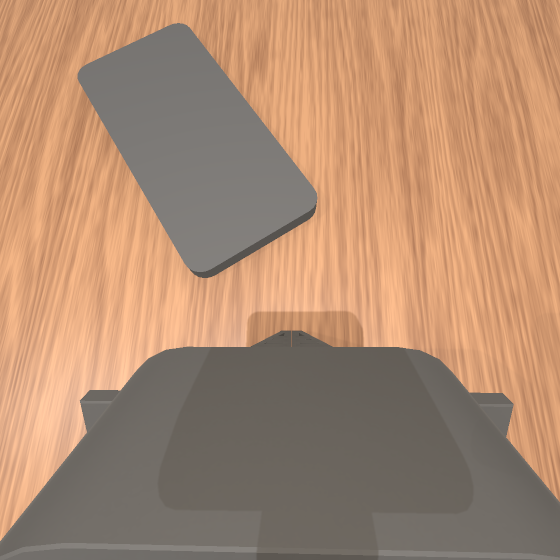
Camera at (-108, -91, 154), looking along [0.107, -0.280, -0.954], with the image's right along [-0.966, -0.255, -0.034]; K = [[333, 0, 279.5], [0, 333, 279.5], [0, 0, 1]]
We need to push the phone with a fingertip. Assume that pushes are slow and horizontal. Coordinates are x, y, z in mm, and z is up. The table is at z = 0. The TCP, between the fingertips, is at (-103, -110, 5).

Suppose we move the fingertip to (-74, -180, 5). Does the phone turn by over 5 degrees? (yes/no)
yes

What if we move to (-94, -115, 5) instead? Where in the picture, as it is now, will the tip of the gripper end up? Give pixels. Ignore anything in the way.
(274, 321)

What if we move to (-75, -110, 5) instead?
(231, 321)

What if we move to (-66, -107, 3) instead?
(210, 325)
